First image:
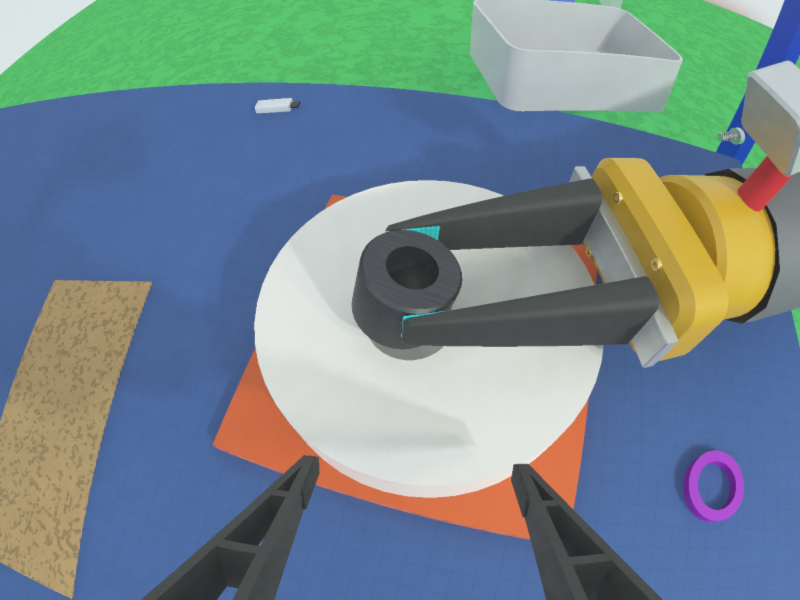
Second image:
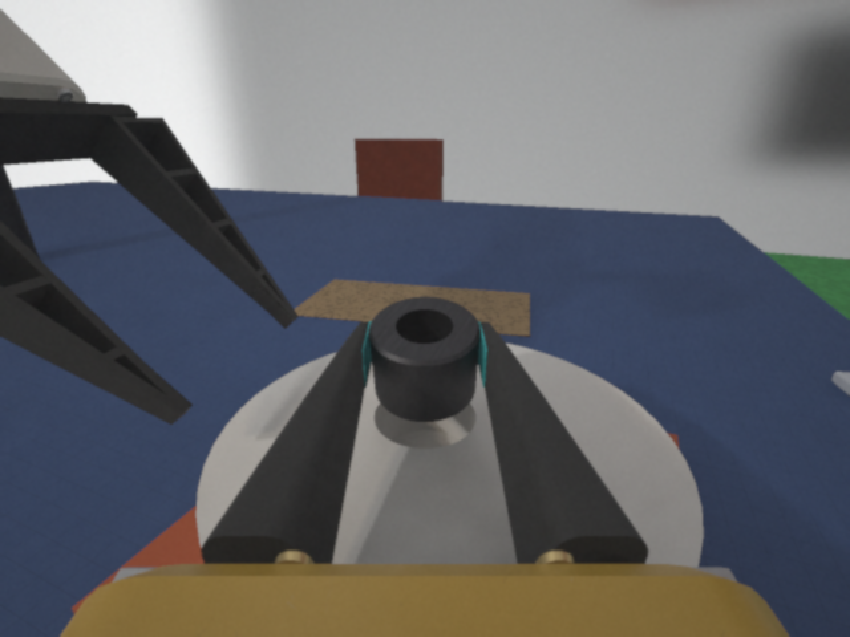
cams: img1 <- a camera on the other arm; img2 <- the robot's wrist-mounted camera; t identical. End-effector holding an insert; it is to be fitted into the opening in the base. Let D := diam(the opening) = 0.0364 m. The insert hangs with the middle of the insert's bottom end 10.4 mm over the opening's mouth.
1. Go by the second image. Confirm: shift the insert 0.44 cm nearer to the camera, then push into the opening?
No. Swing the insert's top 13.0° further from the camera, pivoting on its lower end. Then make that move, and push it straight in.
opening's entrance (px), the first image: (409, 319)
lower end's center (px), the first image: (398, 307)
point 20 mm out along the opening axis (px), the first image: (409, 292)
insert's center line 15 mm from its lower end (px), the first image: (406, 285)
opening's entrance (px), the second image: (425, 414)
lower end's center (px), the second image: (425, 382)
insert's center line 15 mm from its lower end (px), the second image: (424, 350)
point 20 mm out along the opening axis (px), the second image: (425, 365)
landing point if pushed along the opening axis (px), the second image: (425, 407)
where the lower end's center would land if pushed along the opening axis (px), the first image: (398, 321)
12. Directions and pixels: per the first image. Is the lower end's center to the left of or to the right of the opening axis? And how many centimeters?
left, 0.44 cm
